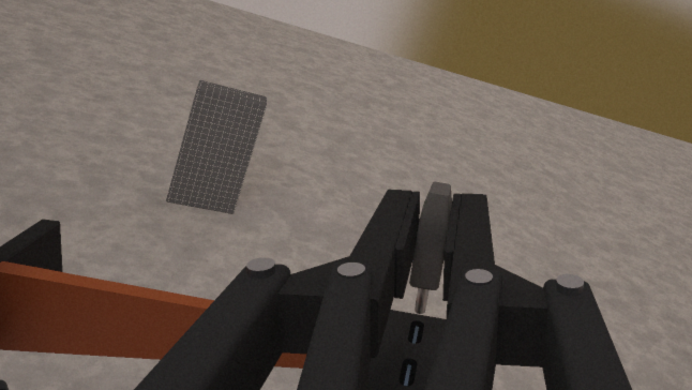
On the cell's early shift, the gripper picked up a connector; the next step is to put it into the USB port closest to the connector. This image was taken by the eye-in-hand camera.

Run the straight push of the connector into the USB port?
Yes. It's lined up and straight, so guide it straight in.

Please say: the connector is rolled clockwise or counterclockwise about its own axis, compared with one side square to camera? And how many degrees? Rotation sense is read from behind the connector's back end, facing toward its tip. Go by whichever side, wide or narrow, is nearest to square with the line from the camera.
0.9 degrees clockwise

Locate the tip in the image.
[421, 304]

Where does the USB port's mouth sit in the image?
[416, 331]

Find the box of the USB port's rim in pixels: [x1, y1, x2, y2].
[407, 320, 424, 343]

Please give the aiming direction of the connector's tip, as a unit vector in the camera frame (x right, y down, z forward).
[-0.17, 0.95, 0.27]

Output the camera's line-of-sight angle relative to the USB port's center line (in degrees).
55.7

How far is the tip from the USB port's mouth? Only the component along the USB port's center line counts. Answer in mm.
7.3 mm

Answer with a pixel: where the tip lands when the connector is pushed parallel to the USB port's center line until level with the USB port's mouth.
[416, 331]
